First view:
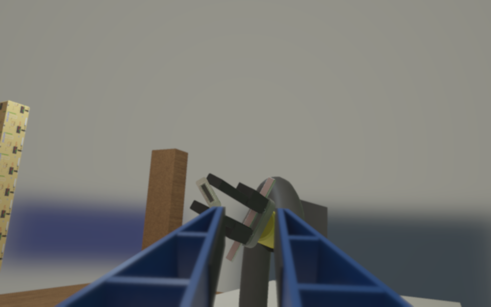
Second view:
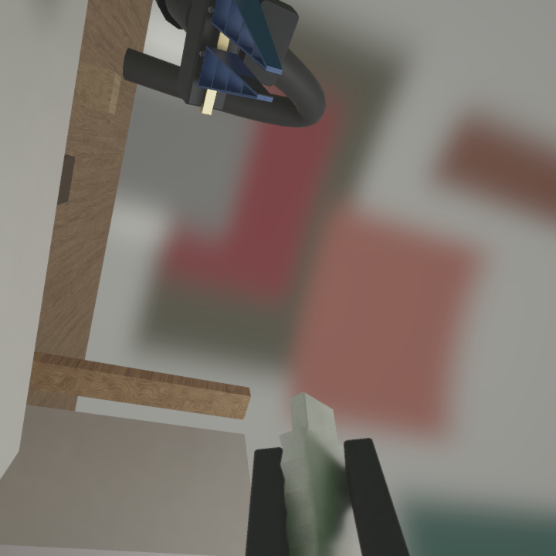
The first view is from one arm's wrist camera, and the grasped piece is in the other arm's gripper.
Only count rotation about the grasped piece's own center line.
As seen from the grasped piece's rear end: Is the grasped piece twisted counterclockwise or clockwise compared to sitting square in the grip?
Counterclockwise
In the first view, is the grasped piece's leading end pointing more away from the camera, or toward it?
Toward
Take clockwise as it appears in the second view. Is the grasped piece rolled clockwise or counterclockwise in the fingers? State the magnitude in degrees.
31° counterclockwise
